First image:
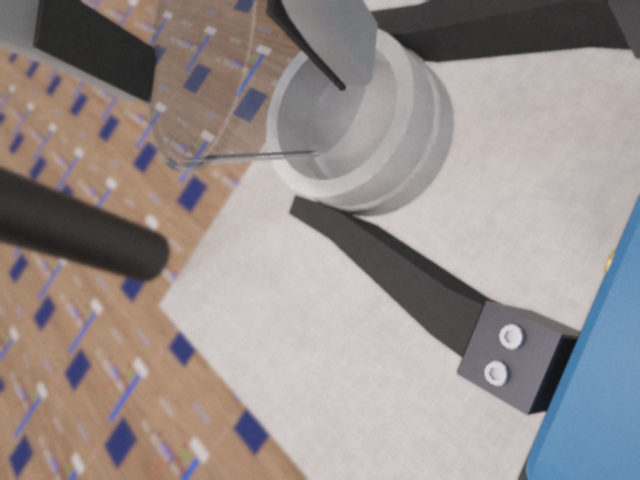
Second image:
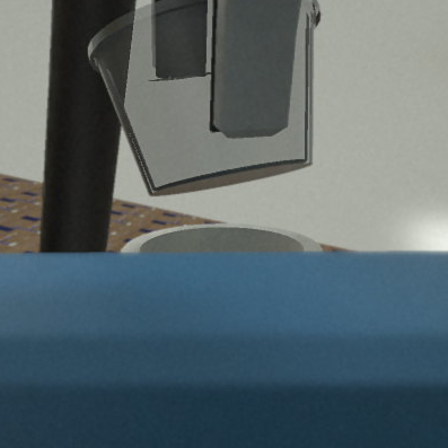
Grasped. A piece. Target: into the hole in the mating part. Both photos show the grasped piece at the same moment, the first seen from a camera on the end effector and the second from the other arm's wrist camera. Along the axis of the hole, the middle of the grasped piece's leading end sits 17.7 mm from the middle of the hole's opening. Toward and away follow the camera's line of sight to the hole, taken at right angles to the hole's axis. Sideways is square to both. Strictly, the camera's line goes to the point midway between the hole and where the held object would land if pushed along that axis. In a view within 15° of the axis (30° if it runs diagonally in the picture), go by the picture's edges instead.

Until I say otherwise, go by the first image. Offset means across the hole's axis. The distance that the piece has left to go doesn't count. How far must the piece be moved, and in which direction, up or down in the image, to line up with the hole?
3.8 mm down
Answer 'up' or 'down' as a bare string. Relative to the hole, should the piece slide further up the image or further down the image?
down
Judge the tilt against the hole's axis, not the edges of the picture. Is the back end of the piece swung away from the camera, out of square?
Yes
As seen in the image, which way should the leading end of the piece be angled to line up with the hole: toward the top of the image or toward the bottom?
bottom
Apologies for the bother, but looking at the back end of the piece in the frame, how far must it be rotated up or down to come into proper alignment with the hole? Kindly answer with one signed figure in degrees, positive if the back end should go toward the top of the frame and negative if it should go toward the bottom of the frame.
+14°
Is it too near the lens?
Yes
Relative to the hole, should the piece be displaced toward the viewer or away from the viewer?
Away from the viewer
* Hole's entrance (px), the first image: (332, 110)
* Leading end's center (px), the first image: (315, 81)
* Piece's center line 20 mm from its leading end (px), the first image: (244, 60)
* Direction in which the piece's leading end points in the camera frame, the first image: [0.78, 0.03, 0.62]
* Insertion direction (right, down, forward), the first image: [0.57, 0.13, 0.81]
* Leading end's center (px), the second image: (230, 180)
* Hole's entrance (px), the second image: (221, 247)
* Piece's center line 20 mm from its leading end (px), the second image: (214, 92)
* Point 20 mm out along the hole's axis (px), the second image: (220, 166)
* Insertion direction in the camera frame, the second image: [0.01, 0.95, 0.30]
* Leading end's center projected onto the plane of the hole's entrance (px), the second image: (230, 254)
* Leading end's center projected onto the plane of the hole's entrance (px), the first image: (353, 106)
